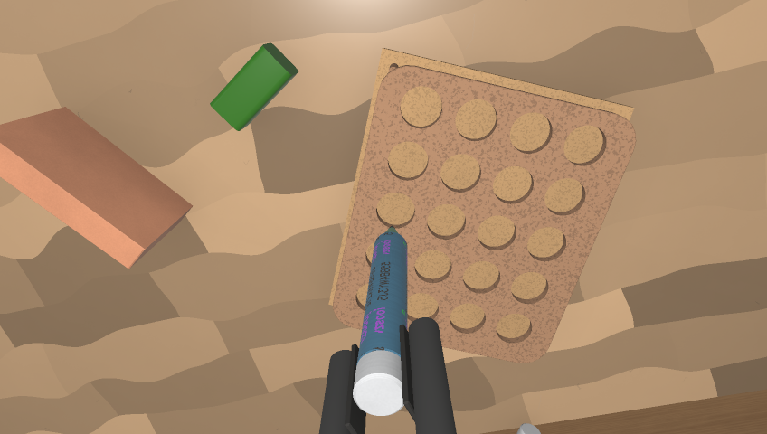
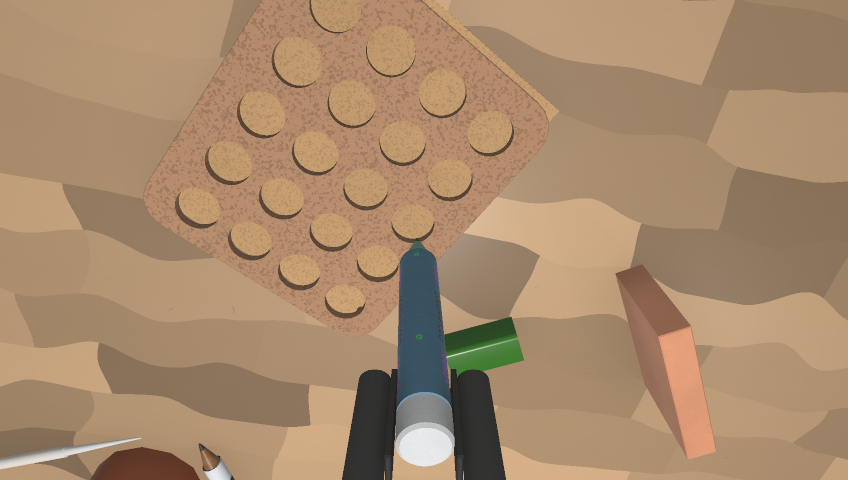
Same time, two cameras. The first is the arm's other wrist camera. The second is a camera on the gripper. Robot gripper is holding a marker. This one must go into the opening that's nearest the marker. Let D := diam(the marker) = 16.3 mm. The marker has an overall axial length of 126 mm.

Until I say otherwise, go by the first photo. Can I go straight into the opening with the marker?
Yes. It's lined up and straight, so slide it straight in.
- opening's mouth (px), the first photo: (395, 210)
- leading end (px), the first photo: (392, 227)
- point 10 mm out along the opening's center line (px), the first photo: (395, 217)
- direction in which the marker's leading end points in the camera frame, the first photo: [0.04, -0.38, 0.92]
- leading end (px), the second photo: (417, 239)
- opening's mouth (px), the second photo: (412, 223)
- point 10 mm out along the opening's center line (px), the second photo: (413, 232)
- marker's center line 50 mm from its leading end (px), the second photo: (419, 295)
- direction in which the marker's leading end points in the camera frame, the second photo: [-0.03, -0.44, 0.90]
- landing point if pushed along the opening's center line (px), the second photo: (416, 222)
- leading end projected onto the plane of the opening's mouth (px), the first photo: (393, 213)
